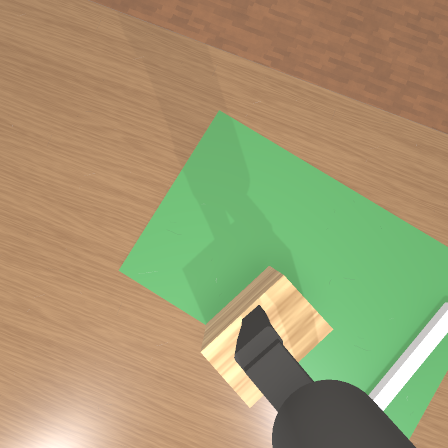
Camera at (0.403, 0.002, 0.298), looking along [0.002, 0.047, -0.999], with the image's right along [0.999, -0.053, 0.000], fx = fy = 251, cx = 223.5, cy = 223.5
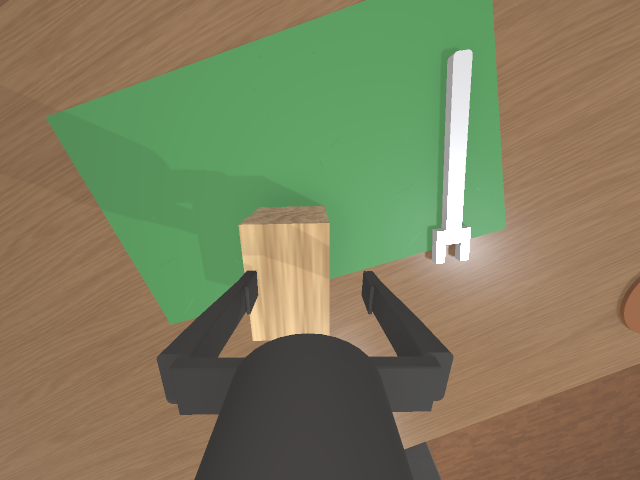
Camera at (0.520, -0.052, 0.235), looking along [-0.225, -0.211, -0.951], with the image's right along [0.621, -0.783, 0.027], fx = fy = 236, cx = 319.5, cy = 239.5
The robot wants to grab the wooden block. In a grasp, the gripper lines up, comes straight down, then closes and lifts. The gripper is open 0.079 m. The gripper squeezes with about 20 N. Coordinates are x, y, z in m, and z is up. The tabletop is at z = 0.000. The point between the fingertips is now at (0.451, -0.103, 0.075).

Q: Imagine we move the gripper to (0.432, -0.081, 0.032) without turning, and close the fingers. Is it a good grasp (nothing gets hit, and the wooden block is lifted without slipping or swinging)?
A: No

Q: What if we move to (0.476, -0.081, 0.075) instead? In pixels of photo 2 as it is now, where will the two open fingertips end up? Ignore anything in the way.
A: (251, 240) and (362, 241)

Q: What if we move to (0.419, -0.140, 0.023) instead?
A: (281, 300) and (358, 300)
